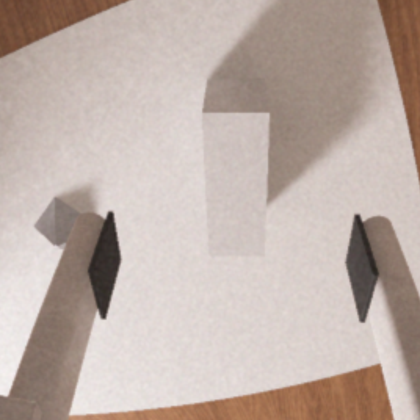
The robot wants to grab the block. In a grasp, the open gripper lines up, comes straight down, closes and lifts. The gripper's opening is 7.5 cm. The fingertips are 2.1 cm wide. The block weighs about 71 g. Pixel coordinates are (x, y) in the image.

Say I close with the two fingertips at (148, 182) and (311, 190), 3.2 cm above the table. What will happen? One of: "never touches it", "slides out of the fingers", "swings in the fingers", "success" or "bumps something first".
success
